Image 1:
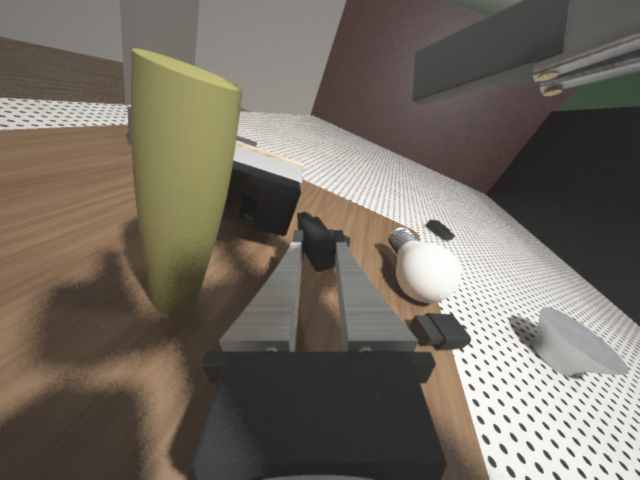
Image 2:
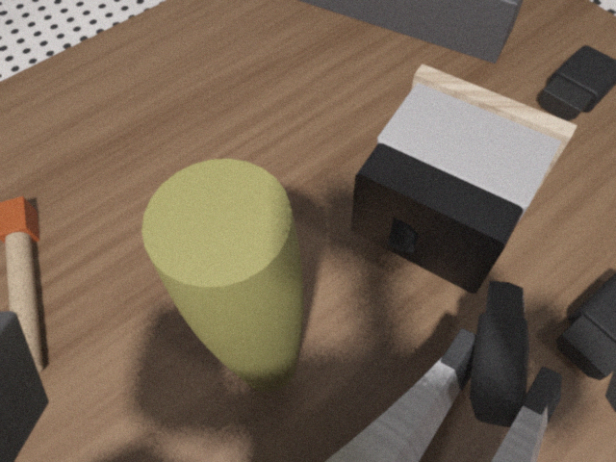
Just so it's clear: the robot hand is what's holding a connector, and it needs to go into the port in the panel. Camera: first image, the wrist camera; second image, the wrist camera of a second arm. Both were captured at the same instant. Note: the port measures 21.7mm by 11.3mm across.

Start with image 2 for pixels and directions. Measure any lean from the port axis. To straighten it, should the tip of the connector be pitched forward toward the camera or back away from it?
The tip should be pitched forward toward the camera.
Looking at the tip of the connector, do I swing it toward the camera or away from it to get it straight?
Toward
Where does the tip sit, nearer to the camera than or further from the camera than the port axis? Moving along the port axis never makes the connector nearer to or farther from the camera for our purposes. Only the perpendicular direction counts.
nearer
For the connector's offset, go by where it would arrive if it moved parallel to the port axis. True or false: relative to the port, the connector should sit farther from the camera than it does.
True
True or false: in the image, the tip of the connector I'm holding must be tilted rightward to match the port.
True
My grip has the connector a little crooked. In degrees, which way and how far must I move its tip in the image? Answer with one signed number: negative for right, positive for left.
-16°
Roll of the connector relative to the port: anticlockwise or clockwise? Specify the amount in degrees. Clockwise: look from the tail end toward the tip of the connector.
anticlockwise, 21°
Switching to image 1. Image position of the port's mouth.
(247, 209)
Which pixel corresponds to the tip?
(304, 223)
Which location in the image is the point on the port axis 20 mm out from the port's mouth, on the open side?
(243, 222)
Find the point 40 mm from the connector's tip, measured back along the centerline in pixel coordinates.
(323, 253)
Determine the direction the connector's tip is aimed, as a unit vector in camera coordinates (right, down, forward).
[-0.37, -0.56, 0.74]
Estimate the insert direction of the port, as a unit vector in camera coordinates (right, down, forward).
[-0.09, -0.57, 0.81]
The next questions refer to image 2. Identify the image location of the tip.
(507, 297)
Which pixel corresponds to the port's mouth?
(403, 237)
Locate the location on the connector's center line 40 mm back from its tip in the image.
(497, 405)
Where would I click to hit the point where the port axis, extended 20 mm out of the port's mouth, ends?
(378, 276)
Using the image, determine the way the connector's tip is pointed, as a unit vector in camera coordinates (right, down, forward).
[0.28, -0.80, 0.53]
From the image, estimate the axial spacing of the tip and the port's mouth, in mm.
4.2 mm
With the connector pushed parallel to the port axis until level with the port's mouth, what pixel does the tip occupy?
(512, 287)
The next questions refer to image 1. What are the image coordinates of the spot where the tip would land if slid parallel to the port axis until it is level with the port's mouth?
(303, 220)
